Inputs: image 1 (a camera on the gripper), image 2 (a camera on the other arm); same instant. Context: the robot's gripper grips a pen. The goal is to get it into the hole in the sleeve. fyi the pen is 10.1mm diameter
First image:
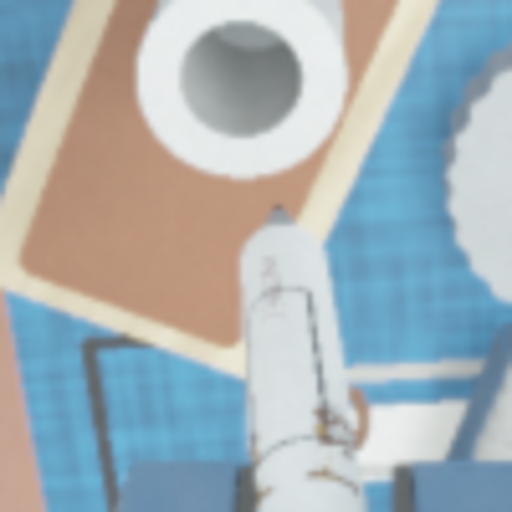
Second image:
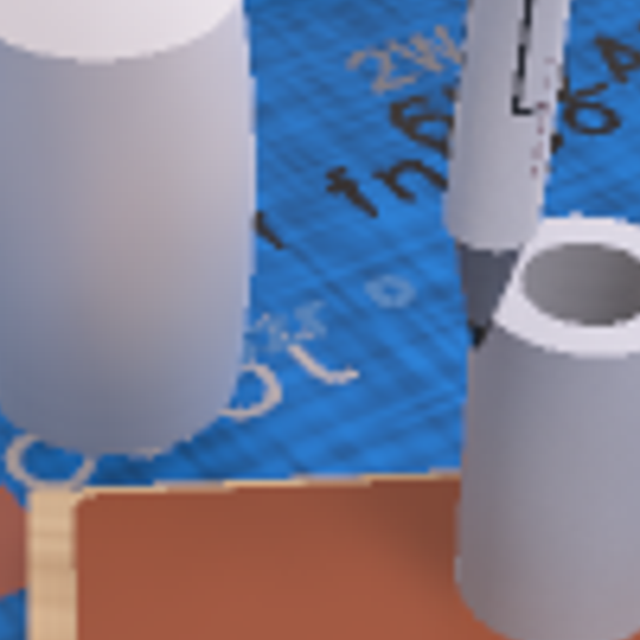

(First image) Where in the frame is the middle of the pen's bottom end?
(277, 207)
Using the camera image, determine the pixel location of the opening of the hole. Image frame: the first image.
(241, 79)
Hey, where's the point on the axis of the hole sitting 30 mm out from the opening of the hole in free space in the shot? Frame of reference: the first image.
(227, 164)
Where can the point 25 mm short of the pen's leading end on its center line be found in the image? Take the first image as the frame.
(286, 289)
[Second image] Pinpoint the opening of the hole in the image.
(589, 283)
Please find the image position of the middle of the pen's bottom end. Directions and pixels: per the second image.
(476, 347)
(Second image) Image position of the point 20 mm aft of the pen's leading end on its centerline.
(493, 202)
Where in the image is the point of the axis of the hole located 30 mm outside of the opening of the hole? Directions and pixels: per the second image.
(611, 57)
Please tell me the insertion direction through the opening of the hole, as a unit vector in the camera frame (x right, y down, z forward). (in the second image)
[-0.09, 0.77, 0.63]
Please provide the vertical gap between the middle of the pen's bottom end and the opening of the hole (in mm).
0
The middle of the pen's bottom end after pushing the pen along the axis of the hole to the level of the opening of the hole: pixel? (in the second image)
(476, 348)
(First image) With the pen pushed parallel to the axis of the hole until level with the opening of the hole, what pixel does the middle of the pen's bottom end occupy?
(277, 207)
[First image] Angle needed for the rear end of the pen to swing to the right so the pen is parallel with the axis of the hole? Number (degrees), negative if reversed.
-4
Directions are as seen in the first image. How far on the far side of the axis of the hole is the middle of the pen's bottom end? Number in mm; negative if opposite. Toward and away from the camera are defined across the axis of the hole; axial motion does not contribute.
17
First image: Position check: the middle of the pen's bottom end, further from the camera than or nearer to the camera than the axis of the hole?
Further
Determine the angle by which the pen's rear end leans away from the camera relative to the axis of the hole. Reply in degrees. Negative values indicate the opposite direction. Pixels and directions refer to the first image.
-1
